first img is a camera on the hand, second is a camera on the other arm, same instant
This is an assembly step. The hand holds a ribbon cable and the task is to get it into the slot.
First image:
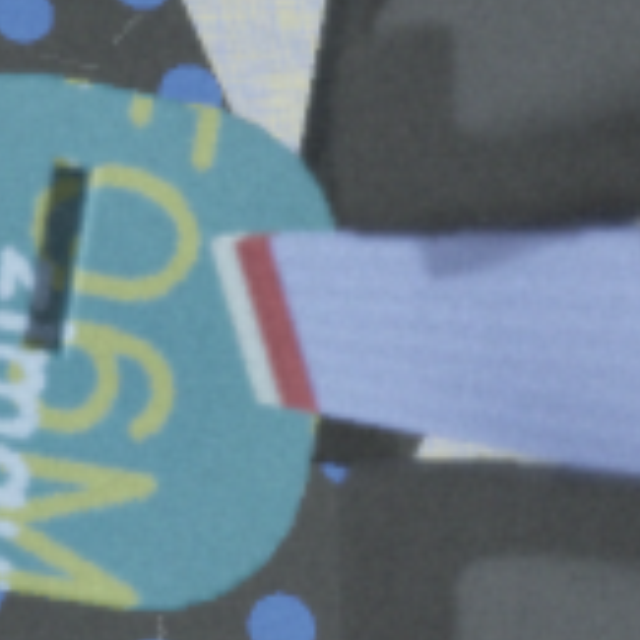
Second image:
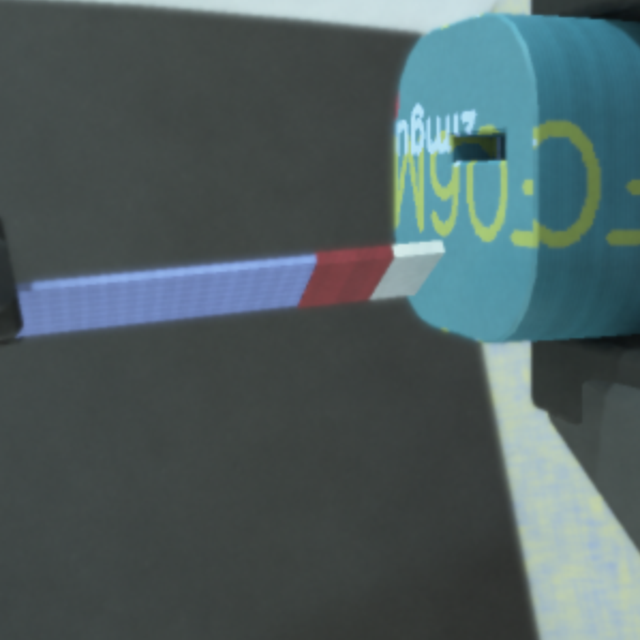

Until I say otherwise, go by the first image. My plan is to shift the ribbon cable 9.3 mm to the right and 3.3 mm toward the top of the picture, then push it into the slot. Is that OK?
No. That move goes the wrong way. Swing the ribbon cable's rear end 3° to the left and 4° toward the top of the picture, pivoting on its tip. Twist it 28° clockwise, as seen from its rear end. Move the ribbon cable 9.3 mm to the left and 3.3 mm toward the top of the picture. Then slide it straight in.
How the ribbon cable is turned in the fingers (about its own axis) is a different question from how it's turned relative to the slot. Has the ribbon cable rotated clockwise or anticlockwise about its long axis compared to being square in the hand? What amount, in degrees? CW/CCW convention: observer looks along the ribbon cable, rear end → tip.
17° anticlockwise
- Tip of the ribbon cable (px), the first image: [242, 318]
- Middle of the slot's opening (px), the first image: [59, 258]
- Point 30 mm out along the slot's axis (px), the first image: [171, 204]
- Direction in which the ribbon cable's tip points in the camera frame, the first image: [-0.22, -0.06, 0.97]
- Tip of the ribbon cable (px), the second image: [427, 268]
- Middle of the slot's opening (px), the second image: [475, 147]
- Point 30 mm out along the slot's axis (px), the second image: [83, 143]
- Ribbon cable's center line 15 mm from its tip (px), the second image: [241, 288]
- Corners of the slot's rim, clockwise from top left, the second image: [449, 136], [504, 131], [504, 160], [449, 162]
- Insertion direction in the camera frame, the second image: [0.92, 0.00, 0.38]
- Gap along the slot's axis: 3.4 mm
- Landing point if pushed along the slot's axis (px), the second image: [466, 267]
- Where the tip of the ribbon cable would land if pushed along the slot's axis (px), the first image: [228, 321]
